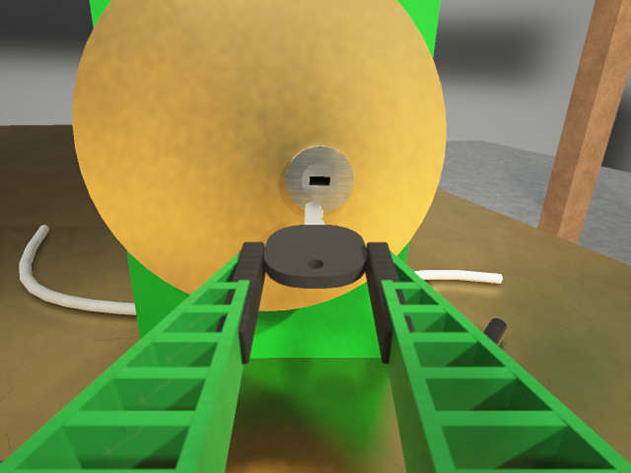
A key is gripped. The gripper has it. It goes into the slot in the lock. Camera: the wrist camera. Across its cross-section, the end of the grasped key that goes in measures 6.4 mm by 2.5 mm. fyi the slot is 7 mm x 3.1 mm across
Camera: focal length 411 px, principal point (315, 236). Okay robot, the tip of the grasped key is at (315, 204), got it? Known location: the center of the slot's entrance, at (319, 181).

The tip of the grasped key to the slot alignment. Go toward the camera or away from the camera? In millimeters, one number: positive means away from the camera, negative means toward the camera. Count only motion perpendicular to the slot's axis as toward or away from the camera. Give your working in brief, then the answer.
Tip at (315, 204), slot at (319, 181)
Gap along the axis ≈ 6.4 mm
Pushed straight in, it lands at (314, 198)
Its miss has a component of 16.1 px away from the camera
Scale that way ≈ 2.83 px/mm
Offset = 16.1 / 2.83 = 5.7 mm
Answer: -5.7
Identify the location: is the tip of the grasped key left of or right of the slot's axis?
left
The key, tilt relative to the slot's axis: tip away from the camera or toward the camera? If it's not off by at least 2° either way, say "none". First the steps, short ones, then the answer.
Tip at (315, 204)
30 mm back along its center line: (315, 250)
If it were straight, that would be at (321, 238)
The difference has a component of 11.2 px away from the camera
At about 3.46 px/mm, that's 11.2 / 3.46 = 3.2 mm
Its tail end leans asin(3.2 / 30) = 6° that way, so its tip points toward the camera
Answer: toward
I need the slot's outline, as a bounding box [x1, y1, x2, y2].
[309, 176, 330, 185]
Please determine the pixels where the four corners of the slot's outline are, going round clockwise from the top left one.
(309, 176), (330, 176), (329, 185), (309, 185)
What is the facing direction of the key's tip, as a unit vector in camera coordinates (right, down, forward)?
[0.00, -0.48, 0.87]
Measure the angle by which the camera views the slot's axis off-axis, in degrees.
15°
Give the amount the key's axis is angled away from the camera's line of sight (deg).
24°
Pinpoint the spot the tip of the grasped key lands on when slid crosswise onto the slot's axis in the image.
(320, 185)
